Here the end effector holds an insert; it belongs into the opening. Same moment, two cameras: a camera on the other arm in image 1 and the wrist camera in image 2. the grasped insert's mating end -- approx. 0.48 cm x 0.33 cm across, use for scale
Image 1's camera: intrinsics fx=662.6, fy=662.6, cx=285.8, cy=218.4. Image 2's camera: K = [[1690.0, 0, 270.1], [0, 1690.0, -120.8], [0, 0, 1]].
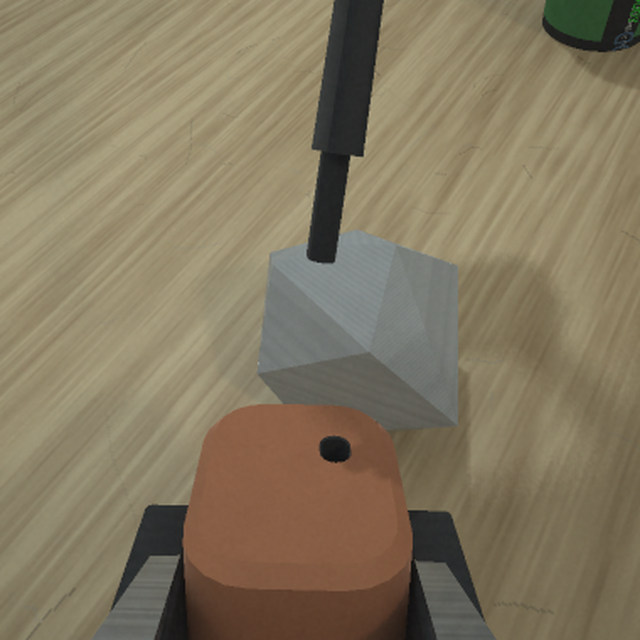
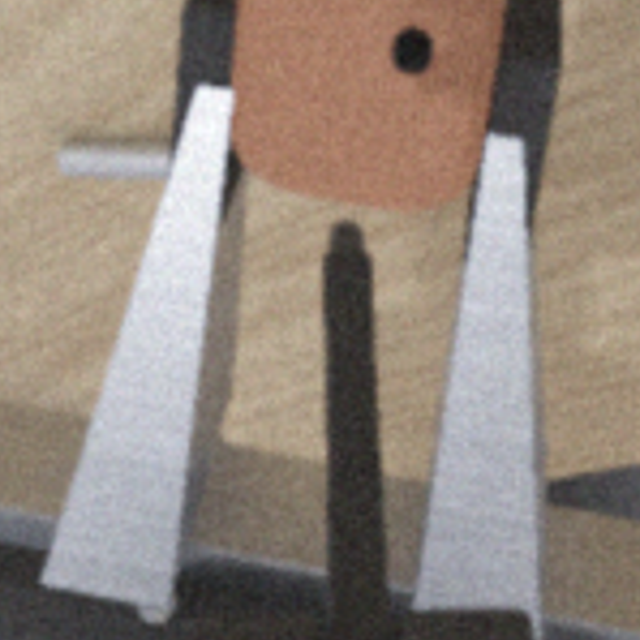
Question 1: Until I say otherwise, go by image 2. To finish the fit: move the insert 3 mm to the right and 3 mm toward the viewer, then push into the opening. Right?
No. Swing the insert's back end 7 degrees to the left and 11 degrees away from the viewer, pivoting on its tip. Turn it 8 degrees clockwise, as seen from its back end. Then make that move, and slide it straight in.
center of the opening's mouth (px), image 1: (335, 448)
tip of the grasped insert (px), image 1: (320, 259)
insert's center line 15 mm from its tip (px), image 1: (338, 135)
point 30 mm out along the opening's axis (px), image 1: (341, 245)
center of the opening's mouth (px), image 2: (412, 51)
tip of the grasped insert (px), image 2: (346, 243)
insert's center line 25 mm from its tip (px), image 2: (351, 396)
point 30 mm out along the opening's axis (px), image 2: (380, 222)
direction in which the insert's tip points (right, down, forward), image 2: [0.03, -0.25, 0.97]
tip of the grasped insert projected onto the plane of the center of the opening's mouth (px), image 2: (383, 74)
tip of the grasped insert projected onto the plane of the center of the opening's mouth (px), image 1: (315, 464)

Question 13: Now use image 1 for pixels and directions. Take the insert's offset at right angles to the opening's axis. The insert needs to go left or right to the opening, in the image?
Right

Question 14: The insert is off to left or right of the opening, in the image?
Left
